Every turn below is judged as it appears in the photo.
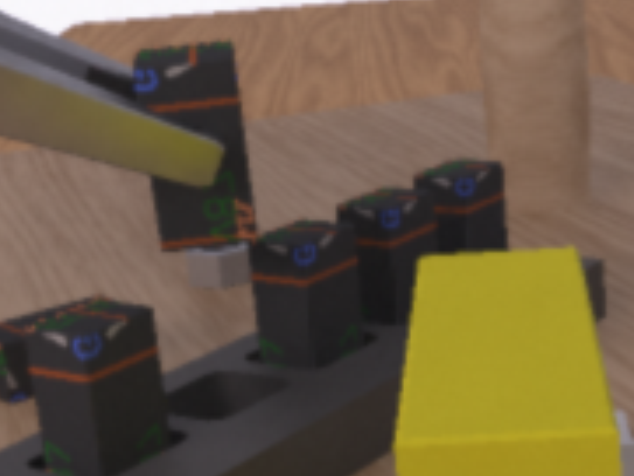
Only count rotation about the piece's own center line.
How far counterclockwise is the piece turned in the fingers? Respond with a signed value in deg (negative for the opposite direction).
0.0
